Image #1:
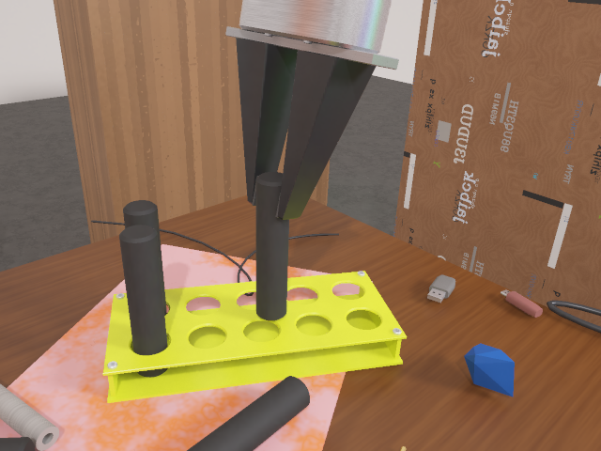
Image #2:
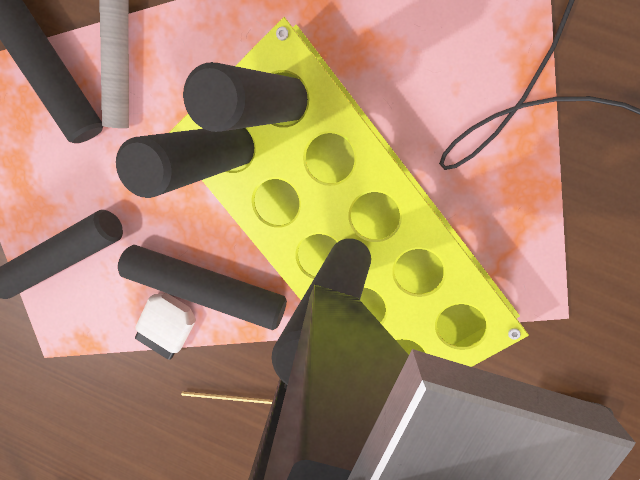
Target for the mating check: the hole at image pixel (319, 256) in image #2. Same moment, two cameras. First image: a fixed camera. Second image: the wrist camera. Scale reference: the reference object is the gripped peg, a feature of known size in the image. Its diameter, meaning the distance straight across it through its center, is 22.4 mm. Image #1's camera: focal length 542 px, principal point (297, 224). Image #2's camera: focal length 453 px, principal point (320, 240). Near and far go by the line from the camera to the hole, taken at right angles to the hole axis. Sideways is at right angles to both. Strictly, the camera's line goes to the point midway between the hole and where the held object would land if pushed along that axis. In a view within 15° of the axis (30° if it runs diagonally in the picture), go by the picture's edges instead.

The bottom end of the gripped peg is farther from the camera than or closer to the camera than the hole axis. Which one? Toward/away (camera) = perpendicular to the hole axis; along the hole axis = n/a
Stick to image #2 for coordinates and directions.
closer
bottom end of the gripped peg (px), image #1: (271, 313)
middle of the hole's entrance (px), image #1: (261, 329)
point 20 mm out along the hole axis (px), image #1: (261, 306)
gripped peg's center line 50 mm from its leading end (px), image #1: (272, 254)
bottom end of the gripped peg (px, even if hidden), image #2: (350, 257)
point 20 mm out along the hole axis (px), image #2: (311, 269)
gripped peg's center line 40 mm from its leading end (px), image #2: (338, 285)
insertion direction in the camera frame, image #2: [0.20, -0.28, 0.94]
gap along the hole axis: 2 mm
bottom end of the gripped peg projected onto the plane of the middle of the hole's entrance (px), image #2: (351, 255)
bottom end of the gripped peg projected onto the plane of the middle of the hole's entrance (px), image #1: (271, 315)

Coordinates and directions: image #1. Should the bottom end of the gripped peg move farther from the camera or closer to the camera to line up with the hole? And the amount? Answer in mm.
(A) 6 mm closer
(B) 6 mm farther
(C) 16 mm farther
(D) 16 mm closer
D

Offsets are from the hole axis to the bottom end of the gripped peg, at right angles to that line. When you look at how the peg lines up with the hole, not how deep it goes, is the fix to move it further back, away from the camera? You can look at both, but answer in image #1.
No
